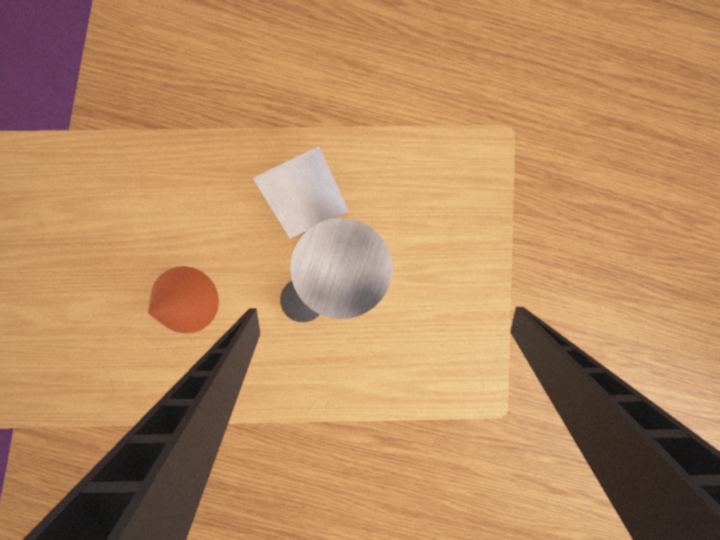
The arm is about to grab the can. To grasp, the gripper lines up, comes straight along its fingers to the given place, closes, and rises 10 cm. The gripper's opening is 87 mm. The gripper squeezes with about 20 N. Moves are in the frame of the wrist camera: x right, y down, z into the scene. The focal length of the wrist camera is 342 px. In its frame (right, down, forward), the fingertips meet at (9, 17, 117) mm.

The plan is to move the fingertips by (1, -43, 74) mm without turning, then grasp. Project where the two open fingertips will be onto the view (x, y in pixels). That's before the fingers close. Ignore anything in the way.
(299, 224) and (454, 223)

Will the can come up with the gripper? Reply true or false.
false

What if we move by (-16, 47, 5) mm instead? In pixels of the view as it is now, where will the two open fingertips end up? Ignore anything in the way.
(218, 450) and (462, 447)

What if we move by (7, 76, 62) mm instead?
(308, 448) and (473, 446)
